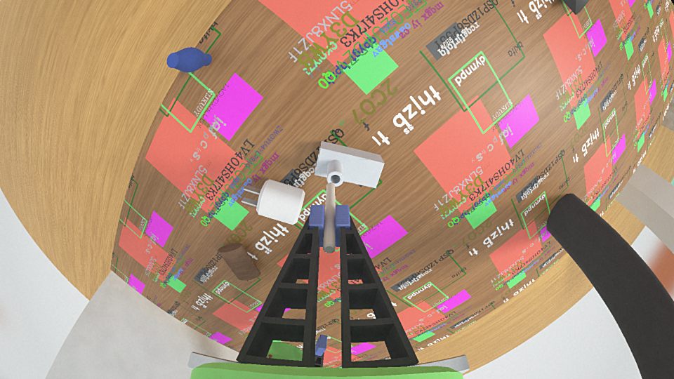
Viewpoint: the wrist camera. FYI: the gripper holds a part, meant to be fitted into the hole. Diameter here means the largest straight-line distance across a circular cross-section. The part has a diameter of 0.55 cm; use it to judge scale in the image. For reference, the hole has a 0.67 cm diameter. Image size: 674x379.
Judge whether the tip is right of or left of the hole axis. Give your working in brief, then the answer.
Tip at (330, 185), hole at (335, 179)
Gap along the axis ≈ 11.9 mm
Pushed straight in, it lands at (331, 178)
Its miss has a component of 4.3 px left
Scale that way ≈ 1.45 px/mm
Offset = 4.3 / 1.45 = 3.0 mm
Answer: Left
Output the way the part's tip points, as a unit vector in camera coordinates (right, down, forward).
[0.00, -0.48, 0.88]
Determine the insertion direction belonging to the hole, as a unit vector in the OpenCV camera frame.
[0.00, -0.48, 0.88]
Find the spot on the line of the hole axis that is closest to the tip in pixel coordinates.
(335, 187)
